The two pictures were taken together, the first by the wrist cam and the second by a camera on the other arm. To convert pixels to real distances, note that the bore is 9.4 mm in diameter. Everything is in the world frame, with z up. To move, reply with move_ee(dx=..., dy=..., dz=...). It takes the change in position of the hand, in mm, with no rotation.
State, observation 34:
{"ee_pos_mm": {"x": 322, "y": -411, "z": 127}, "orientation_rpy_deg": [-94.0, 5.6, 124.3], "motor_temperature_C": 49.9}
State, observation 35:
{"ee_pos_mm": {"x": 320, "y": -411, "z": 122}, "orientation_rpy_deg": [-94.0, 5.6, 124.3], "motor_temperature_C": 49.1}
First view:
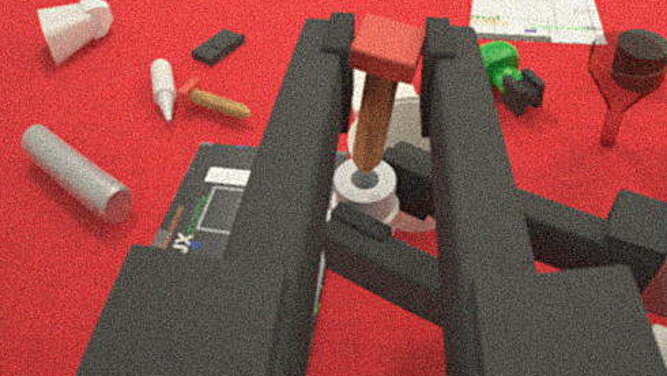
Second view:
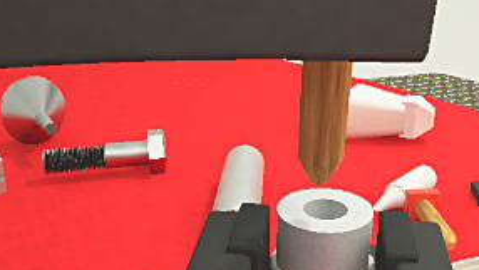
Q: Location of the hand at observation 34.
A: {"x": 322, "y": -411, "z": 127}
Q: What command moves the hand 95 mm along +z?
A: move_ee(dx=0, dy=0, dz=95)
